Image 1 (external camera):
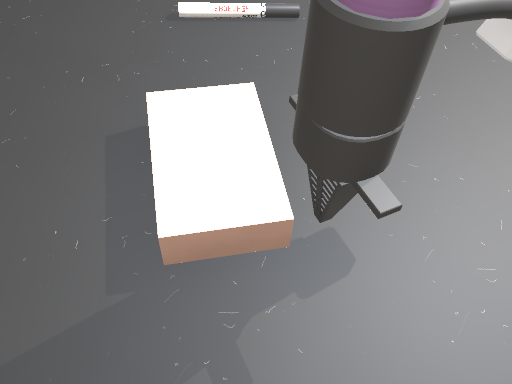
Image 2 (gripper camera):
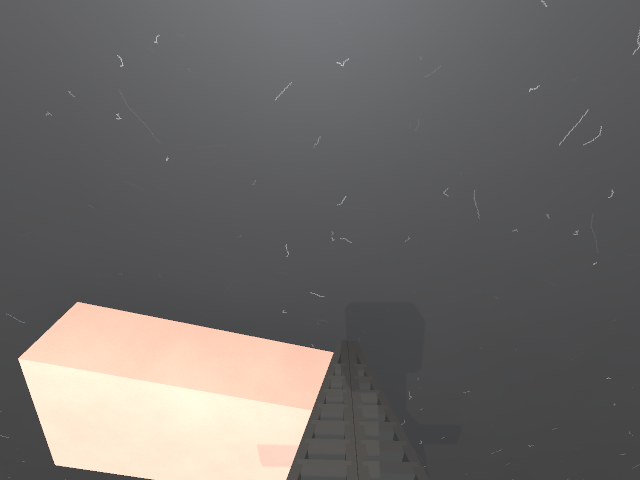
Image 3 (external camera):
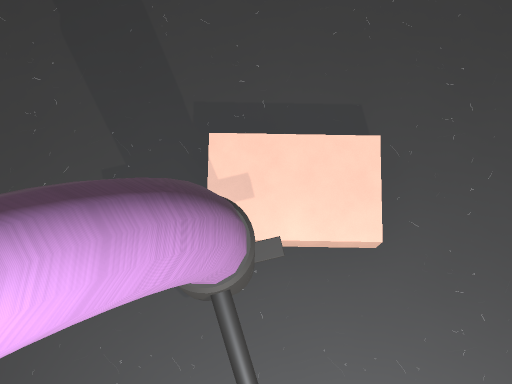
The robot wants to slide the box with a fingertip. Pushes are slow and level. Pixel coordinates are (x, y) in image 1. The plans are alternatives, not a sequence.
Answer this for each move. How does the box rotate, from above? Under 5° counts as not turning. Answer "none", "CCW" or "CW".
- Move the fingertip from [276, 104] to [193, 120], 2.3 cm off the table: CCW
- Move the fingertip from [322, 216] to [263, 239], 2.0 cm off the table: CW
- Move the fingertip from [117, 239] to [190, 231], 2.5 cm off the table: CCW
